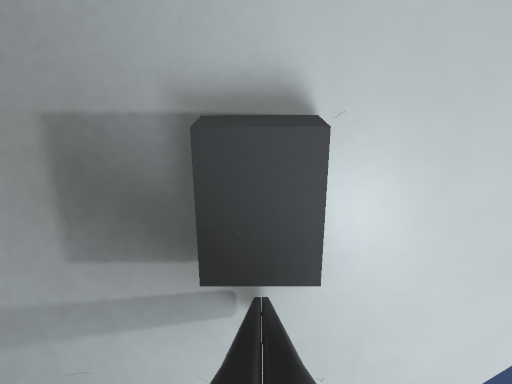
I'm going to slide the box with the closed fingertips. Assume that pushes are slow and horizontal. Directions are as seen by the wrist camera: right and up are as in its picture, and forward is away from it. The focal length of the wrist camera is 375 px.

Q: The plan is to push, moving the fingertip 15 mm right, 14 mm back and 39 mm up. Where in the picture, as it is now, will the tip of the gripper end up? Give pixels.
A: (297, 227)

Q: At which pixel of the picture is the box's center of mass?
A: (259, 199)

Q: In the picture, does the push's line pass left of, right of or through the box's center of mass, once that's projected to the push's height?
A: Right of it

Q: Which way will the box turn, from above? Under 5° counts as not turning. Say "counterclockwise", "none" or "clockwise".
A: counterclockwise

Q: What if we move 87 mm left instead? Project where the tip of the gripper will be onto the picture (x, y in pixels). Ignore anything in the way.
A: (74, 308)
